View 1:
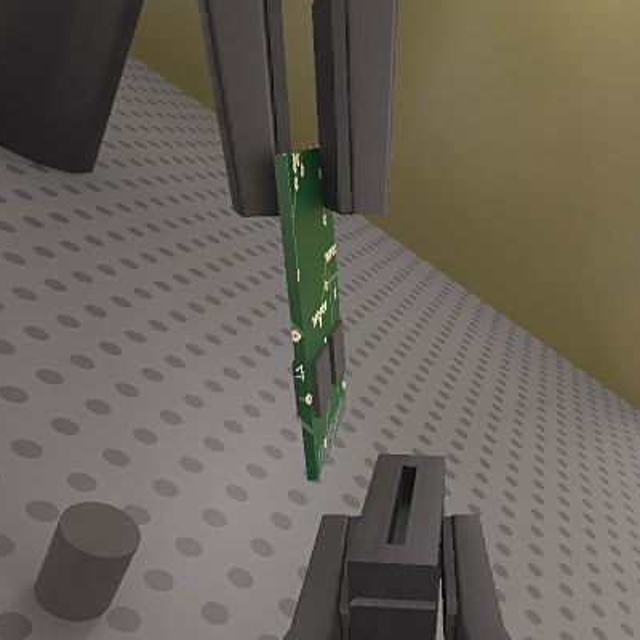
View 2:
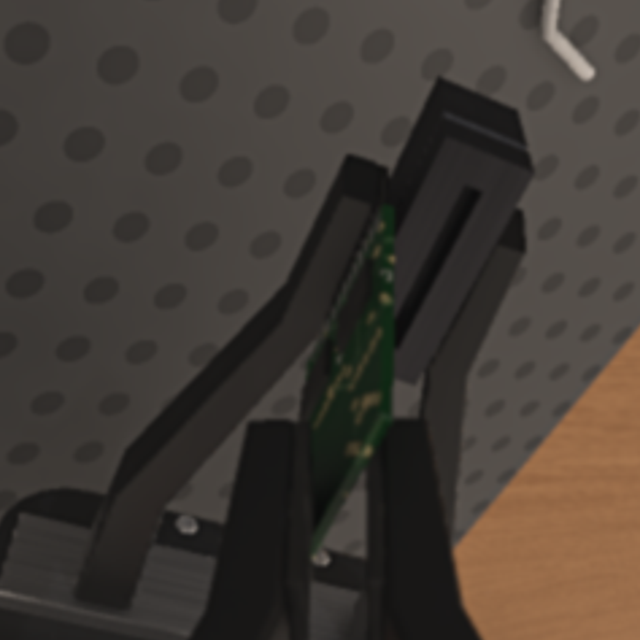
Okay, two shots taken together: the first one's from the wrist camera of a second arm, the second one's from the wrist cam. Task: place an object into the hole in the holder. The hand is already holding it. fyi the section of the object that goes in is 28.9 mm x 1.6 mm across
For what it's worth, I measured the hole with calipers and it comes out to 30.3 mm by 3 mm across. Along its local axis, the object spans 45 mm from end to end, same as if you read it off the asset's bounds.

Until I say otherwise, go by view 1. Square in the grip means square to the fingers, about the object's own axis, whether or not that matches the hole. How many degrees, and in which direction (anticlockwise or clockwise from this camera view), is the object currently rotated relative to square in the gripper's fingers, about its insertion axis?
23.2°, clockwise

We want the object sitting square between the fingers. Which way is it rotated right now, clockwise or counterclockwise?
Right now it's rotated clockwise, by 23.2°.

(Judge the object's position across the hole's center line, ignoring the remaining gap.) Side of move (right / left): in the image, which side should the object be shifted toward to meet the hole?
Right

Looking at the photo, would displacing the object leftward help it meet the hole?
No

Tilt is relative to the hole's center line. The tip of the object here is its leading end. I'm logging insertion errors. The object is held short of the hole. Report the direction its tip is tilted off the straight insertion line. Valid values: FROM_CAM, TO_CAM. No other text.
FROM_CAM

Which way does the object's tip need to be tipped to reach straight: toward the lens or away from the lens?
Toward the lens, by 1.6°.
